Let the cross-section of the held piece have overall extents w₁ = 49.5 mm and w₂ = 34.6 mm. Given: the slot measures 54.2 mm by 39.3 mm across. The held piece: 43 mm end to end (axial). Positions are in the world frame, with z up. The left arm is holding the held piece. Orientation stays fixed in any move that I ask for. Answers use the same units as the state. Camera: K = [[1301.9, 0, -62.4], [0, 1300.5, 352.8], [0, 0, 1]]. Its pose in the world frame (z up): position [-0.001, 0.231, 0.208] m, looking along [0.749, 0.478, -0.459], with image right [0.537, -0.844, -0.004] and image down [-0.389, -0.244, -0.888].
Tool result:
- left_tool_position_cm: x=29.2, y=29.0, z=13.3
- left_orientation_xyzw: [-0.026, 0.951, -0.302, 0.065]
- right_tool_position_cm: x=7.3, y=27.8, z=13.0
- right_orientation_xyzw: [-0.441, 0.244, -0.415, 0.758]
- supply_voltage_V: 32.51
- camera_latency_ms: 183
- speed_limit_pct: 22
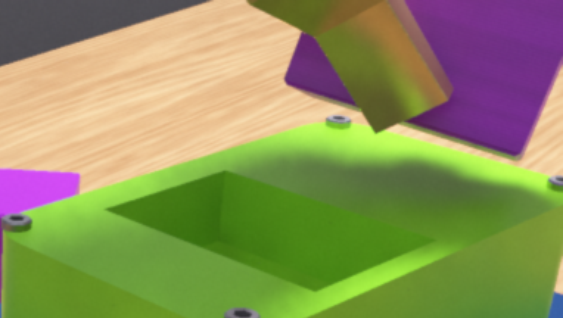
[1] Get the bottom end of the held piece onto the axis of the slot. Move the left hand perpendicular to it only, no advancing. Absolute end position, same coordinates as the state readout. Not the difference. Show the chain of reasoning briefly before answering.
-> Now at x=29.2, y=29.0, z=13.3
Move by x=-3.9, y=1.6, z=0.0
x: 29.2 - 3.9 = 25.3
y: 29.0 + 1.6 = 30.6
z: 13.3 + 0.0 = 13.3
Answer: x=25.3, y=30.6, z=13.3
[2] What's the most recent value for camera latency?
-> 183 ms
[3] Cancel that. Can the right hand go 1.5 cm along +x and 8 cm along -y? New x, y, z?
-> x=8.8, y=19.8, z=13.0
